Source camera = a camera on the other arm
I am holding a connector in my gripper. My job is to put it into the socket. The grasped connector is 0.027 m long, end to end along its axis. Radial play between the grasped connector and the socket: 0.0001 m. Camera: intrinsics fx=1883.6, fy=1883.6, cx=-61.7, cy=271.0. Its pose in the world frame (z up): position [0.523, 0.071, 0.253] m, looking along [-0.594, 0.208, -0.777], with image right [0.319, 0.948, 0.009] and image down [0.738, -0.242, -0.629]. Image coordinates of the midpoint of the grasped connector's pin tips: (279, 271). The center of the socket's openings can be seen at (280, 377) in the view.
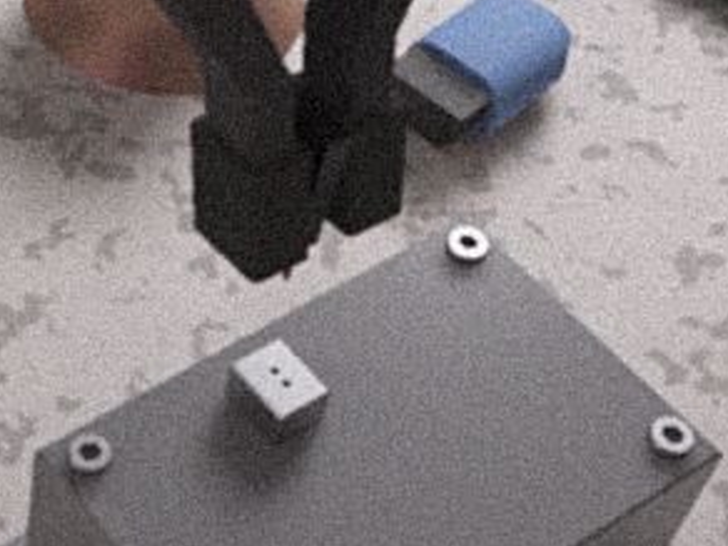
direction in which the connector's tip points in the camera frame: [-0.06, 0.65, 0.75]
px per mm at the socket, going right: 7.4
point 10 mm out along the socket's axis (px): (292, 333)
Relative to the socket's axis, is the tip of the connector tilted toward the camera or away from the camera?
toward
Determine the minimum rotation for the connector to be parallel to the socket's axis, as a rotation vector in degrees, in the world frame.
[4, 1, 0]
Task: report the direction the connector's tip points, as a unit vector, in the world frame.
[0.01, -0.06, -1.00]
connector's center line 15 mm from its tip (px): (304, 192)
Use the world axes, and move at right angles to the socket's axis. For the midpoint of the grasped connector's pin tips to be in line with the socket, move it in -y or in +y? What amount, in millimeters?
3 mm +y
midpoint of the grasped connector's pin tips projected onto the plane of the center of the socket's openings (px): (255, 373)
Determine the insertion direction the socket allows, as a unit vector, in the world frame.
[0.00, 0.00, -1.00]
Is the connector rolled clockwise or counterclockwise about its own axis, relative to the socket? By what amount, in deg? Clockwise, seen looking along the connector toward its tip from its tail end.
Hard to tell from this view: probably between 30° clockwise and 1° counterclockwise. I'd look again from closer, or from another side.
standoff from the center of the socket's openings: 22 mm
